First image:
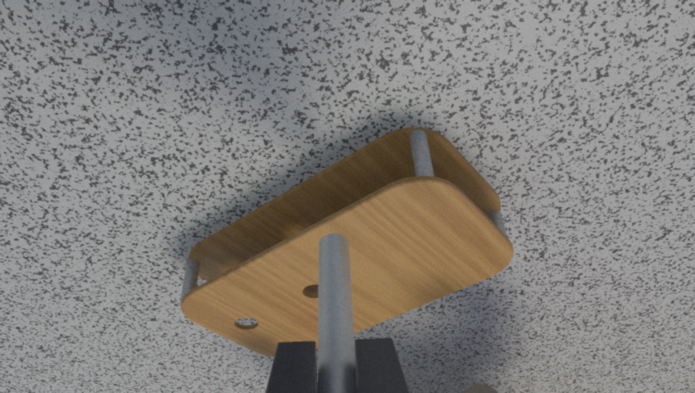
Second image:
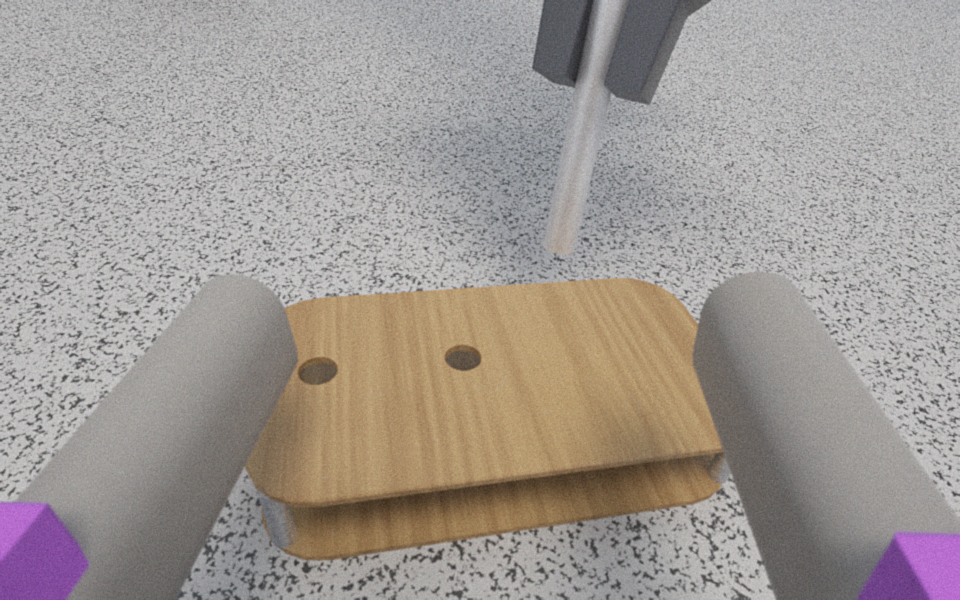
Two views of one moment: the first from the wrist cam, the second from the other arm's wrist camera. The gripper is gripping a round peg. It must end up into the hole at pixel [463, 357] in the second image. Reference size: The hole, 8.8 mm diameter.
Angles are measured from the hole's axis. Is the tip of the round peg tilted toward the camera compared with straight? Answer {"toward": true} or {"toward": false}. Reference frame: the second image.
{"toward": true}

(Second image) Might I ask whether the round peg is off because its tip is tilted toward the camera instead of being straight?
Yes

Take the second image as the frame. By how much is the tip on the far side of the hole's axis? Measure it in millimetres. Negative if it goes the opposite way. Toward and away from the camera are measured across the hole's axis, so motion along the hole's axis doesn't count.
36.3

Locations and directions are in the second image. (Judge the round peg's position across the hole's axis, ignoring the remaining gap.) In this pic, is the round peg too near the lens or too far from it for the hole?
Too far

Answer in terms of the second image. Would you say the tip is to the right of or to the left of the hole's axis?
Right

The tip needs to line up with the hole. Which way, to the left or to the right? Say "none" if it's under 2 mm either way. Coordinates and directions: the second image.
Left

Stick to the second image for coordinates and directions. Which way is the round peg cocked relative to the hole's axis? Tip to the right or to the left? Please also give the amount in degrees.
Left, 2.6°
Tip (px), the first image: (334, 244)
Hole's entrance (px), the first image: (315, 291)
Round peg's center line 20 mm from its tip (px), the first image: (335, 299)
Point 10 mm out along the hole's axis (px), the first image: (315, 317)
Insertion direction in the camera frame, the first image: [-0.04, -0.75, 0.66]
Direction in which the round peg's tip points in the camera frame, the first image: [-0.03, -0.63, 0.77]
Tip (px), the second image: (558, 247)
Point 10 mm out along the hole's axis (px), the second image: (465, 325)
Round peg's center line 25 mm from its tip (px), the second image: (578, 156)
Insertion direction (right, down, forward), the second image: [-0.07, 0.77, 0.63]
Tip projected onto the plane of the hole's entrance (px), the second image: (552, 278)
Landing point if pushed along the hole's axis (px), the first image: (333, 215)
